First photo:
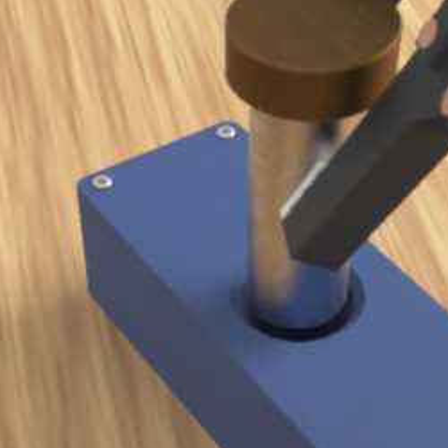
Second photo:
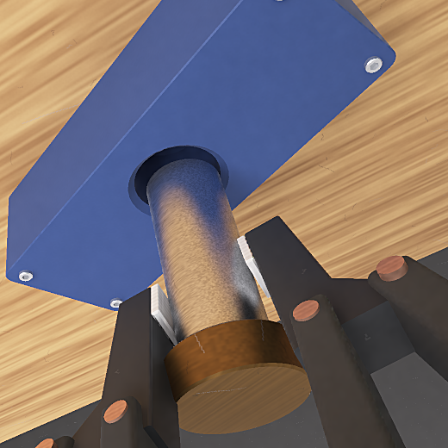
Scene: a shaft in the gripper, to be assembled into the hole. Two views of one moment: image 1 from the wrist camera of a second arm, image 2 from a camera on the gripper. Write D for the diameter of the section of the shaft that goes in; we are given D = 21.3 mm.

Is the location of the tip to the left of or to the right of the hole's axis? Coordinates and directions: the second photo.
right

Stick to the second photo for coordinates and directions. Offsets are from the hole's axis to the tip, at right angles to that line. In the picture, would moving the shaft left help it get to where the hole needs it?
Yes

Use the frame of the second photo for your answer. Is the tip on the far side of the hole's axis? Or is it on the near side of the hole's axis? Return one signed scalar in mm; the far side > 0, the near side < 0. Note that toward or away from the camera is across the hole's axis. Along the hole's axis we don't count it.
+0.3

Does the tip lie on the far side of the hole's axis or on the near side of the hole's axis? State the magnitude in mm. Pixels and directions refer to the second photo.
0.3 mm to the far side

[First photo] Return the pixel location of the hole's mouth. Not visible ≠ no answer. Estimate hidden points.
[297, 293]

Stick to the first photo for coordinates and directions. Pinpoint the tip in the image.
[295, 292]

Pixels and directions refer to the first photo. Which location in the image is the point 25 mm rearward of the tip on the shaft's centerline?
[301, 199]

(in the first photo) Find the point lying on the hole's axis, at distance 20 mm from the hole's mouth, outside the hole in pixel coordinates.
[302, 220]

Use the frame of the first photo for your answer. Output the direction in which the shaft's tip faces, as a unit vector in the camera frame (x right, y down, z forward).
[0.01, 0.63, 0.78]

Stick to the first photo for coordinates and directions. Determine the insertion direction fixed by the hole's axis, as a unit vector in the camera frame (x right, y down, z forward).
[0.01, 0.63, 0.78]

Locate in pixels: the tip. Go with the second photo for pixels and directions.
[183, 187]

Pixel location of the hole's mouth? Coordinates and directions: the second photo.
[178, 184]

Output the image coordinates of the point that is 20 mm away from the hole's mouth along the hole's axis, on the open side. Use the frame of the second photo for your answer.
[192, 237]

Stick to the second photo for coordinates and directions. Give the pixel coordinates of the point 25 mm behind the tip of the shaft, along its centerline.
[202, 256]

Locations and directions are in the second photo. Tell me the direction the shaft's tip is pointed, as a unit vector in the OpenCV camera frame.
[-0.16, -0.70, 0.70]

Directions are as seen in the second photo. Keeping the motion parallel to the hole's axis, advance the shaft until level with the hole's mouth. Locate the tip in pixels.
[182, 184]

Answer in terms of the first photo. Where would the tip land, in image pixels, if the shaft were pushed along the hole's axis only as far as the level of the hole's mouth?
[295, 297]

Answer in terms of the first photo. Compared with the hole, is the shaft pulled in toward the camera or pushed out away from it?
Pulled in

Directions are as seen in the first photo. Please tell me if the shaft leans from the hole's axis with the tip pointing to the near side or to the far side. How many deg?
0.1° to the far side
